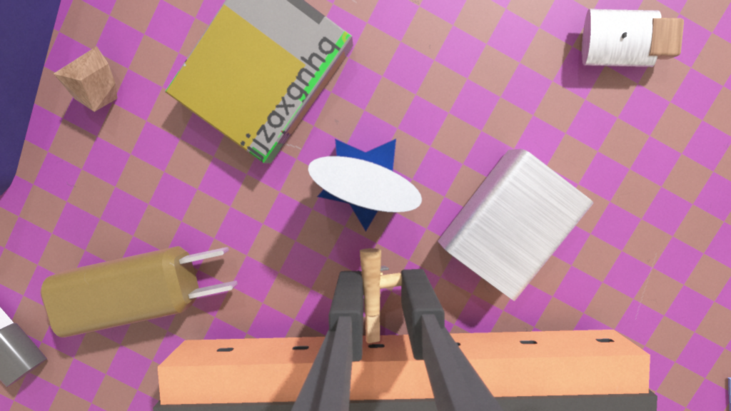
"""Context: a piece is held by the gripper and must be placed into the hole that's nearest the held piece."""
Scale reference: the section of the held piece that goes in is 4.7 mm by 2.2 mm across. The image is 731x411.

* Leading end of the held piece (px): [373, 341]
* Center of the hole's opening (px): [376, 346]
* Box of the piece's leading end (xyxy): [366, 338, 379, 343]
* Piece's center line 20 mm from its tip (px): [371, 283]
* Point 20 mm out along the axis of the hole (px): [374, 289]
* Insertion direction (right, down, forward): [0.03, 0.99, 0.11]
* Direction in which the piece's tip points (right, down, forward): [0.03, 0.99, 0.11]
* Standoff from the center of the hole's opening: 2 mm
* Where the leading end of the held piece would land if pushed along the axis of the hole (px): [373, 346]
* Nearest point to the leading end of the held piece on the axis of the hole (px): [376, 340]
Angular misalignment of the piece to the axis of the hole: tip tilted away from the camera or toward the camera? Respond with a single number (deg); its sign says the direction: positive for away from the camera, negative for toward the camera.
0.0
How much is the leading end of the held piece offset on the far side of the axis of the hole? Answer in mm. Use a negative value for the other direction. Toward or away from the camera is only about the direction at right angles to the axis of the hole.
-1
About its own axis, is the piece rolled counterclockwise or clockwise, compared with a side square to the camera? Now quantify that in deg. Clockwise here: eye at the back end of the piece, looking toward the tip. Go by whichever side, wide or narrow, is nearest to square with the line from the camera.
Can't tell exactly from this view: probably between 5.0 deg clockwise and 29.0 deg counterclockwise. I'd look again from closer, or from another side.
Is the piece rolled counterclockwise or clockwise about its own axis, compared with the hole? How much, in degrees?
Can't tell exactly from this view: somewhere between 7.0 deg counterclockwise and 41.0 deg counterclockwise. I'd look again from closer, or from another side.
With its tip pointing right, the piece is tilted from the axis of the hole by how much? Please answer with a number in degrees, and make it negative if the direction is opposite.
0.0
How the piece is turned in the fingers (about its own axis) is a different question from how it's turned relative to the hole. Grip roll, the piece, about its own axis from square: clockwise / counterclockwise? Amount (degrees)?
Can't tell exactly from this view: probably between 13.0 deg counterclockwise and 47.0 deg counterclockwise. I'd look again from closer, or from another side.
